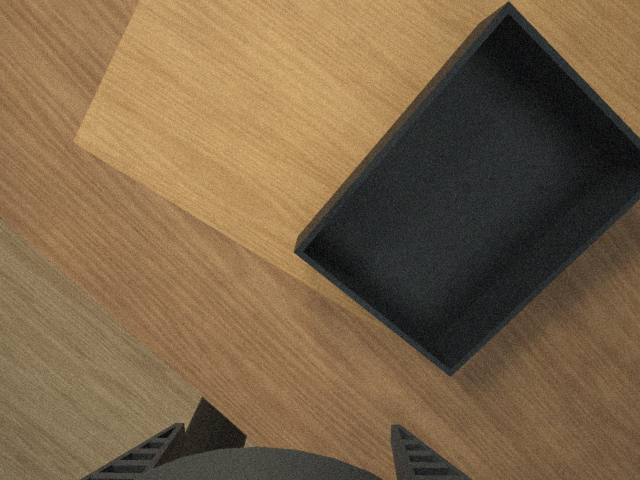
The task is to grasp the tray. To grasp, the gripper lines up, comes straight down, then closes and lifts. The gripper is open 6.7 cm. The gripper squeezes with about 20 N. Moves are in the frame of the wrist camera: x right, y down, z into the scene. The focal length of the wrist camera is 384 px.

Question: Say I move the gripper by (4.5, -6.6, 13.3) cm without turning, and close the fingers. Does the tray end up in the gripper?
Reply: No.

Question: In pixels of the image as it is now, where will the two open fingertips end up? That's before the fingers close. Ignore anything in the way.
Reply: (320, 234) and (420, 234)

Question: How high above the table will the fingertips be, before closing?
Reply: 1.1 cm

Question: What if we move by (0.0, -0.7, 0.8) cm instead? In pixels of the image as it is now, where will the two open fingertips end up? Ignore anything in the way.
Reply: (193, 399) and (386, 400)

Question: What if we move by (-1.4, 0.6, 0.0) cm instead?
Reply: (141, 448) and (347, 450)

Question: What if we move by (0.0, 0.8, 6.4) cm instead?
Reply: (230, 381) and (366, 382)

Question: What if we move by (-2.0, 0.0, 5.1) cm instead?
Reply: (181, 375) and (327, 376)

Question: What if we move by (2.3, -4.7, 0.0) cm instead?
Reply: (256, 286) and (462, 286)

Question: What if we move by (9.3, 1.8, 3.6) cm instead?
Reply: (435, 430) and (596, 431)

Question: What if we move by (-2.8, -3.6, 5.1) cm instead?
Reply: (162, 297) and (307, 298)
